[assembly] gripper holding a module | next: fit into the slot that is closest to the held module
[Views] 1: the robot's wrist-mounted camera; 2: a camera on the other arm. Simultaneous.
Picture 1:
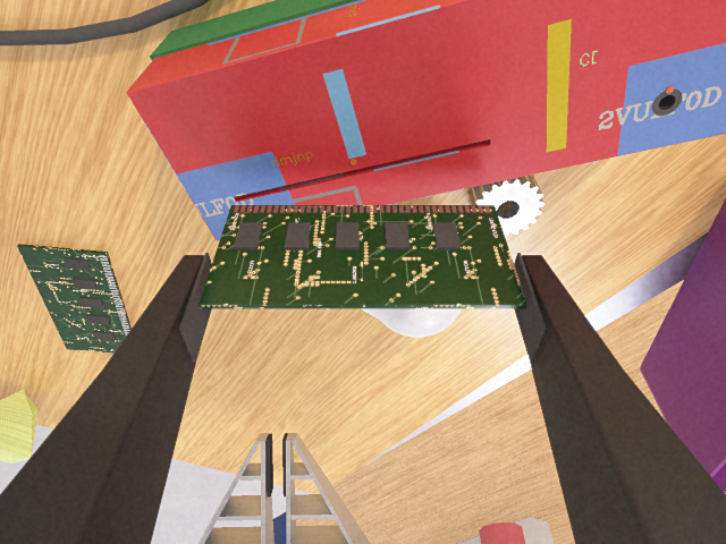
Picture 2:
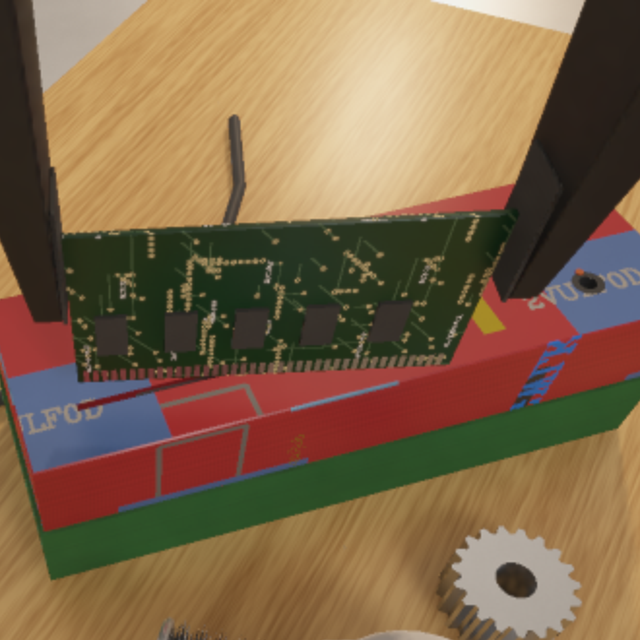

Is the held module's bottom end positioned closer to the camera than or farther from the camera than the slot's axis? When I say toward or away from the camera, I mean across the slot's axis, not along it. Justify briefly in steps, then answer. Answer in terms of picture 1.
Picture 1: leading end at (363, 206), slot at (356, 172)
Picture 2: leading end at (261, 371), slot at (246, 366)
Let g be the gap along the axis, d the offset away from picture 1's camera, and s the offset to the right in picture 1
s ≈ 1.8 mm
In picture 1 it looks 10.4 mm out along the axis: 0.53 g + 0.85 d - 0.01 s = 10.4
In picture 2 it looks -0.7 mm out along the axis: 0.66 g - 0.73 d + 0.17 s = -0.7
Solving: g = 7.1 mm, d = 7.8 mm
Answer: Farther

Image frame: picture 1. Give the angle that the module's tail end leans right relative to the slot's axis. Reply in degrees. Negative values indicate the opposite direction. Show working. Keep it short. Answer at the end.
Leading end at (363, 206)
30 mm back along its center line: (363, 275)
If it were straight, that would be at (363, 274)
The difference has a component of 0.8 px left
At about 3.81 px/mm, that's 0.8 / 3.81 = 0.2 mm
Its tail end leans asin(0.2 / 30) = 0° that way
Answer: 0

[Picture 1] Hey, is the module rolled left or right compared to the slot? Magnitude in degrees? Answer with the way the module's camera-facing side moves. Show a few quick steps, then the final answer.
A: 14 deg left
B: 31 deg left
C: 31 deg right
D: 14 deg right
Across its leading end, its midline runs from (237, 206) to (488, 206)
Matched to the slot, that would run from (246, 230) to (490, 180)
So it's rolled about 14° right
Answer: D

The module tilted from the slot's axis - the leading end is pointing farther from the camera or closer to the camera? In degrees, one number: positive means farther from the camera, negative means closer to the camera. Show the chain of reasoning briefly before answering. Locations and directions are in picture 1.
If it were straight, the module would be seen about 36° from end-on
It's seen about 37° from end-on
Its tail end leans 37 - 36 = 1° farther from the camera, so its leading end points closer to the camera
Answer: -1
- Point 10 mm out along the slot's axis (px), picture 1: (356, 190)
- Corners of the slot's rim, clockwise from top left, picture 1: (237, 196), (485, 140), (485, 146), (240, 201)
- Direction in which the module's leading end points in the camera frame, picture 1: [0.00, -0.70, 0.71]
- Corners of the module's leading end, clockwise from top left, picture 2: (86, 377), (438, 360), (440, 365), (86, 383)
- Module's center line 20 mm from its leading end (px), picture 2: (273, 307)
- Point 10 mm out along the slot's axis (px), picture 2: (250, 336)
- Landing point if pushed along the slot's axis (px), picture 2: (258, 392)
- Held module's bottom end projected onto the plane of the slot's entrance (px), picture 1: (362, 193)
